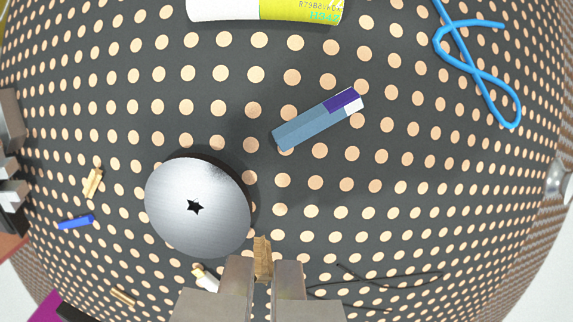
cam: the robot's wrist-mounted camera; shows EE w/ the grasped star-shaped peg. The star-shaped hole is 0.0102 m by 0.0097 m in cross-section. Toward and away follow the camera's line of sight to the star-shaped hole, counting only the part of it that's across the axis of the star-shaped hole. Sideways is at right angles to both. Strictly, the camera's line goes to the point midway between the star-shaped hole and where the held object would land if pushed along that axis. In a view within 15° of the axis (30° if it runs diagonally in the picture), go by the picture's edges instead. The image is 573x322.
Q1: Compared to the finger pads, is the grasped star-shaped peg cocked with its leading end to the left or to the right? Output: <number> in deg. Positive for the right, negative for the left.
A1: -6
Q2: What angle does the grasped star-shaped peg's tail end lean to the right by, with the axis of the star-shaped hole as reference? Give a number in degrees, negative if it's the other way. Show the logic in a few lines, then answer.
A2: Leading end at [261, 241]
20 mm back along its center line: [262, 268]
If it were straight, that would be at [258, 268]
The difference has a component of 4.5 px to the right
At about 2.3 px/mm, that's 4.5 / 2.3 = 2.0 mm
Its tail end leans asin(2.0 / 20) = 6° that way, so its leading end points to the left
Answer: 6
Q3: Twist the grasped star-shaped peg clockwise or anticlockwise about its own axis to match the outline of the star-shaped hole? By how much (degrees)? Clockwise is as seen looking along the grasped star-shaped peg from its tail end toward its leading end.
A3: Clockwise, 3 deg
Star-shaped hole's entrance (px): [194, 206]
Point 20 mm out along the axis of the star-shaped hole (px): [181, 225]
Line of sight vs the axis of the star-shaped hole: 35 deg
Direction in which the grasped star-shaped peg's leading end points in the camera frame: [-0.13, -0.29, 0.95]
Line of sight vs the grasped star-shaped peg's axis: 37 deg
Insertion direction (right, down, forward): [-0.03, -0.29, 0.96]
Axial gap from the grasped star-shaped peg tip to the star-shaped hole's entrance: 12.5 mm
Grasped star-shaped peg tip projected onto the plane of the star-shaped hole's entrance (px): [262, 227]
